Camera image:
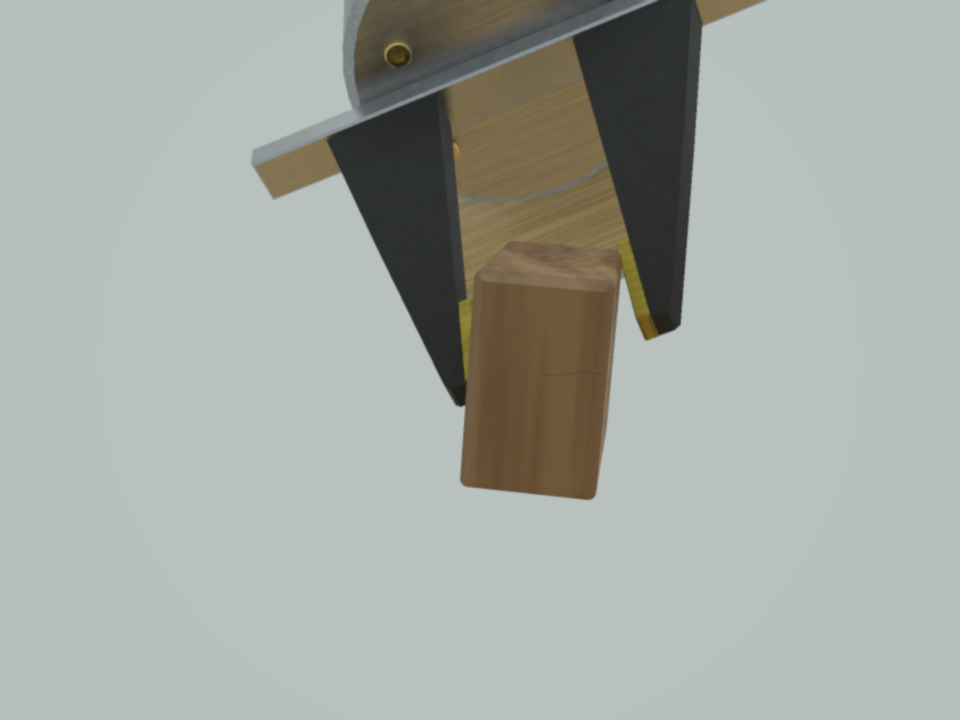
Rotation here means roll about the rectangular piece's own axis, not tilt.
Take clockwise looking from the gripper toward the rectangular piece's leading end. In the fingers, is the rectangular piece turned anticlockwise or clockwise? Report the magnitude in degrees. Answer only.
26° anticlockwise
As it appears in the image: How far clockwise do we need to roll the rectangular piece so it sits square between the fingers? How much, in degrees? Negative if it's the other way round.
-26
